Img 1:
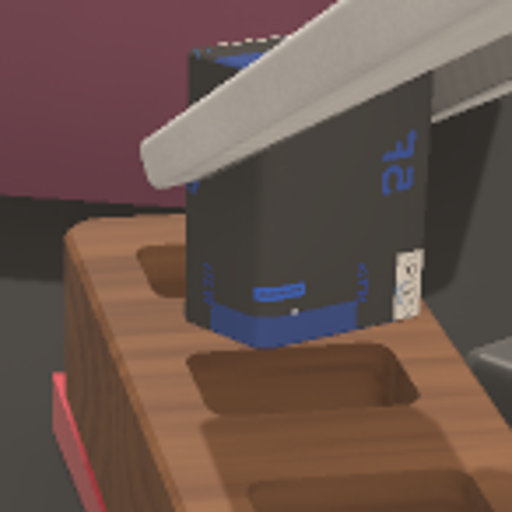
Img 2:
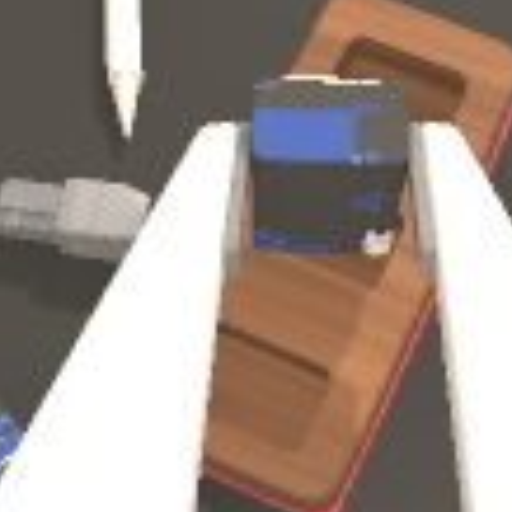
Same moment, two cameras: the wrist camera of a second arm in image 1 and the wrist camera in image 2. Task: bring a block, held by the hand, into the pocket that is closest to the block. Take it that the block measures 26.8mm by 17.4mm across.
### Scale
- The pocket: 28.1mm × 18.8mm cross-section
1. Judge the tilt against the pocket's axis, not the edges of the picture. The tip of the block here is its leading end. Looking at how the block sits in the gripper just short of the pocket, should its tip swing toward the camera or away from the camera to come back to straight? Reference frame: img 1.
Its tip should swing 8° away from the camera.
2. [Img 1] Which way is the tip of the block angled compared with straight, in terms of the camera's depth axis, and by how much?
Toward the camera, 8°
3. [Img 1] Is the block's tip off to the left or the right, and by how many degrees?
The right, 2°
